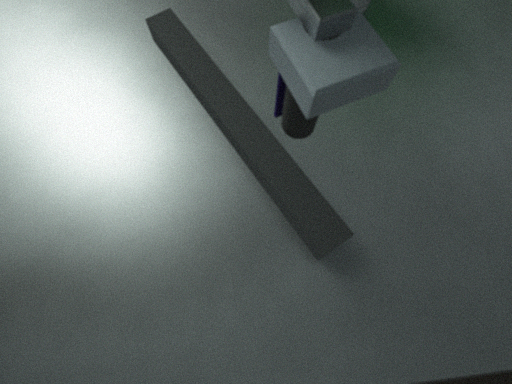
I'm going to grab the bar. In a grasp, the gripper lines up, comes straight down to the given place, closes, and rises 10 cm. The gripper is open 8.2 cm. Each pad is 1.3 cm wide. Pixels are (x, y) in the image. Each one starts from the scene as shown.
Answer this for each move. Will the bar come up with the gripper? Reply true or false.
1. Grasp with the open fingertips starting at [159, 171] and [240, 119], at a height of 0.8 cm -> false
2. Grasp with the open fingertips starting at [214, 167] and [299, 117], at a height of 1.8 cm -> true
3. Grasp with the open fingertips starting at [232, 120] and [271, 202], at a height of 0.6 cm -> false
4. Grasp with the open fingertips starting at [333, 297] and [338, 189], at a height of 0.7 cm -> false
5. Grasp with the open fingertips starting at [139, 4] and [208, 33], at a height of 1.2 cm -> false
